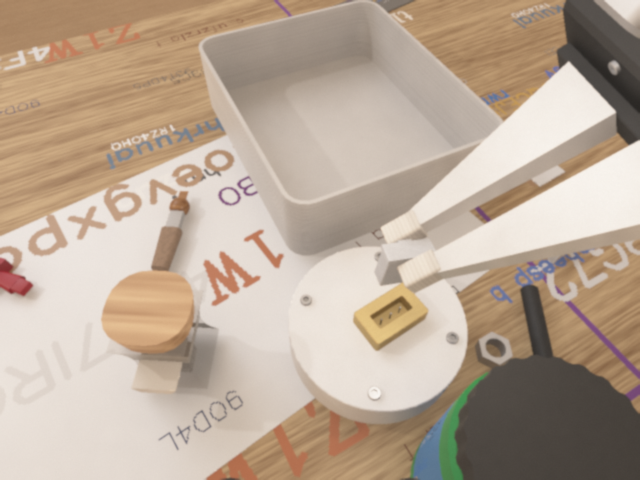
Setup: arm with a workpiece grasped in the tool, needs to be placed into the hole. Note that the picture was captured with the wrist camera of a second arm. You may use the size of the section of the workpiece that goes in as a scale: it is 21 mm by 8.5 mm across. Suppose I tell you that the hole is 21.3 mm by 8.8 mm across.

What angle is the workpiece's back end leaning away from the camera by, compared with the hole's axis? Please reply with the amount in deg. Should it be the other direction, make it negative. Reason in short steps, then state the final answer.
Lower end at (397, 275)
10 mm back along its center line: (403, 262)
If it were straight, that would be at (401, 263)
The difference has a component of 2.2 px farther from the camera
At about 1.89 px/mm, that's 2.2 / 1.89 = 1.2 mm
Its back end leans asin(1.2 / 10) = 7° that way, so its lower end points closer to the camera
Answer: +7

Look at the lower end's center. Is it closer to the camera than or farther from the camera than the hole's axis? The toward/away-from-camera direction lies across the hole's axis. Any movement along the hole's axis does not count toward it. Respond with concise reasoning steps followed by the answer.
Lower end at (397, 275), hole at (391, 311)
Gap along the axis ≈ 29.2 mm
Pushed straight in, it lands at (389, 305)
Its miss has a component of 5.4 px farther from the camera
Scale that way ≈ 1.75 px/mm
Offset = 5.4 / 1.75 = 3.1 mm
Answer: Farther

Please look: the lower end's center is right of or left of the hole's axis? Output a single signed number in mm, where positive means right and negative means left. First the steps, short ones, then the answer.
Lower end at (397, 275), hole at (391, 311)
Gap along the axis ≈ 29.2 mm
Pushed straight in, it lands at (389, 305)
Its miss has a component of 3.9 px left
Scale that way ≈ 2.02 px/mm
Offset = 3.9 / 2.02 = 1.9 mm
Answer: -1.9

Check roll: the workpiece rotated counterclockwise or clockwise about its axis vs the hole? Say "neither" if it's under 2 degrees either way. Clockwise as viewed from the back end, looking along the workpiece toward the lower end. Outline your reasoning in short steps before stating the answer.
Across its lower end, its midline runs from (376, 278) to (418, 272)
Matched to the hole, that would run from (380, 284) to (414, 266)
So it's rolled about 19° clockwise
Answer: Clockwise

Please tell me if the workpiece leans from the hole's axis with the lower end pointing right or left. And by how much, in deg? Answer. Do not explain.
Left, 5 degrees

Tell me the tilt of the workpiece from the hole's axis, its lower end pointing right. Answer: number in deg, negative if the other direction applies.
-5

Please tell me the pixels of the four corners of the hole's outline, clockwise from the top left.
(369, 315), (402, 295), (413, 307), (380, 329)

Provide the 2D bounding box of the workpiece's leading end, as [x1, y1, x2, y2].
[373, 265, 422, 286]

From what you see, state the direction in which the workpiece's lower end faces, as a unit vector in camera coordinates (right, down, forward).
[-0.13, 0.64, 0.76]
